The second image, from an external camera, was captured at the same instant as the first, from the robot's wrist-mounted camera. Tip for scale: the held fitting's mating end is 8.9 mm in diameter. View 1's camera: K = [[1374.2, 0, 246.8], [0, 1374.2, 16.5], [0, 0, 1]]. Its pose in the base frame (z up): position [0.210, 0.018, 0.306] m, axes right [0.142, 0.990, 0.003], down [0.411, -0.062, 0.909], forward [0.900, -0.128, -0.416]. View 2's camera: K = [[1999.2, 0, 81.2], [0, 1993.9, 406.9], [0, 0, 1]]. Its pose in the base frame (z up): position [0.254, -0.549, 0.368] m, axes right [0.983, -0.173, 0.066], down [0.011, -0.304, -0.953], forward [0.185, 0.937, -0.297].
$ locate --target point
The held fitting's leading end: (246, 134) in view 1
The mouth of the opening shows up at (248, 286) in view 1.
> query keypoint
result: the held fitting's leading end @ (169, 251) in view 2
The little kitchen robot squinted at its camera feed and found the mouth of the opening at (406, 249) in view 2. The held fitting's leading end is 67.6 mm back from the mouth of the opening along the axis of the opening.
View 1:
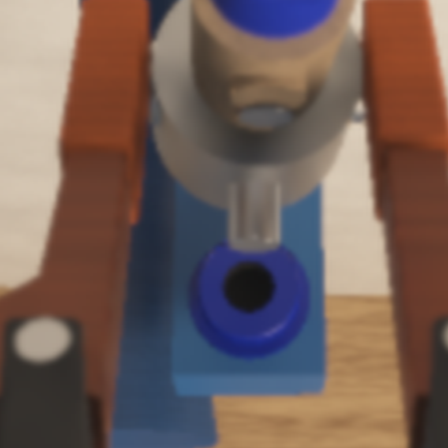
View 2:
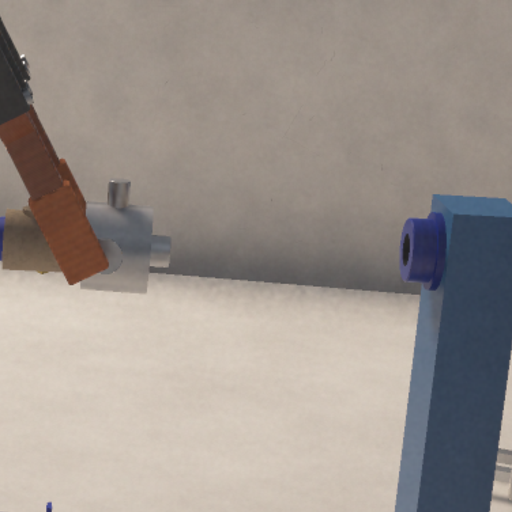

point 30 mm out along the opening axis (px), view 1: (247, 241)
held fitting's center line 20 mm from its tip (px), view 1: (256, 79)
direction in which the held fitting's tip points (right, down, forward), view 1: [-0.06, 0.41, 0.91]
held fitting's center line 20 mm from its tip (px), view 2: (99, 246)
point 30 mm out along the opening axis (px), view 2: (302, 244)
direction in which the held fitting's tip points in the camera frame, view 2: [1.00, 0.08, -0.01]
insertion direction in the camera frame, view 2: [1.00, 0.05, 0.06]
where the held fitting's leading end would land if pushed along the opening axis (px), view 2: (404, 265)
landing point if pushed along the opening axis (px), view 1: (249, 261)
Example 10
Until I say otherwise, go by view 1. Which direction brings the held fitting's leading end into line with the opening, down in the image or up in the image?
down
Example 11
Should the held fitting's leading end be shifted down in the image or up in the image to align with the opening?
down
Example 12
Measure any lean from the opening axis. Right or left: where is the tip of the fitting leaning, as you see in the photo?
left
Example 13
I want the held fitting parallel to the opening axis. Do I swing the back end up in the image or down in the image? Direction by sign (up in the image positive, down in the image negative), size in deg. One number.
0
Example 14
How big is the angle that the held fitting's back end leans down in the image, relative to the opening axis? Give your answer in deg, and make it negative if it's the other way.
0
